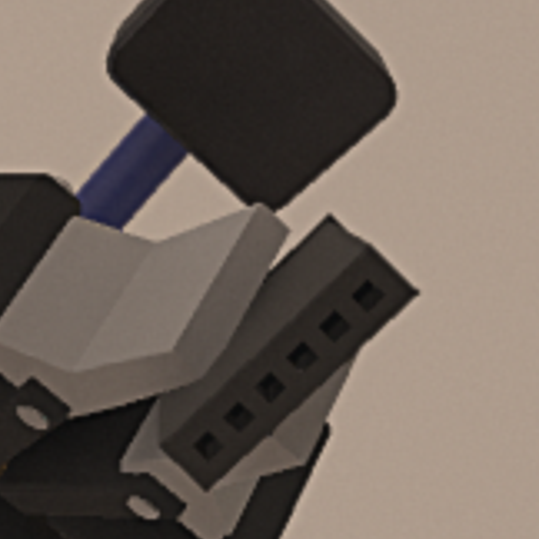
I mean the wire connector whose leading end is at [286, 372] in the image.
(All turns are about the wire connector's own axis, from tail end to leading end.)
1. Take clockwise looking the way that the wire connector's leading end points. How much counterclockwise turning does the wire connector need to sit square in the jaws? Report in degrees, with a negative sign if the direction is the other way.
-1

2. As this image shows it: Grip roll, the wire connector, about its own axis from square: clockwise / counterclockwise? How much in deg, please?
Clockwise, 1 degree
